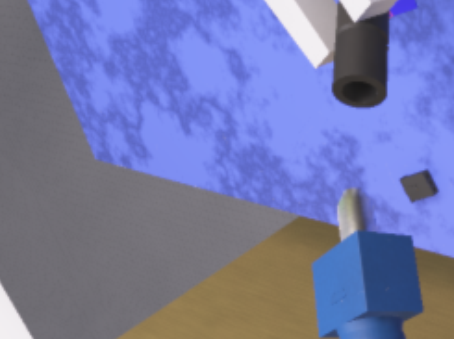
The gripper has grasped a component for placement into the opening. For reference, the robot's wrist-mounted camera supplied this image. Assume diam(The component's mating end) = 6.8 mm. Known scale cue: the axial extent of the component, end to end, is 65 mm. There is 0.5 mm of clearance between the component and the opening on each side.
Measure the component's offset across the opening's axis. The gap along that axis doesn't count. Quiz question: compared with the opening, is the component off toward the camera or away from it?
Toward it
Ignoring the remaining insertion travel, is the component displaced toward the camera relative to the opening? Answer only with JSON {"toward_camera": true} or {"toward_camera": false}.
{"toward_camera": true}
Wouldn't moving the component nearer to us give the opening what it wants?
No
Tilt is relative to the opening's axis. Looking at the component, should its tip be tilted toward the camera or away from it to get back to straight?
away
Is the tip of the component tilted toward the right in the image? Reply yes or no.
no
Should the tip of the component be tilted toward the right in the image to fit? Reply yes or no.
yes
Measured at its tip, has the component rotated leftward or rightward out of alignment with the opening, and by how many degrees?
Leftward, 9°
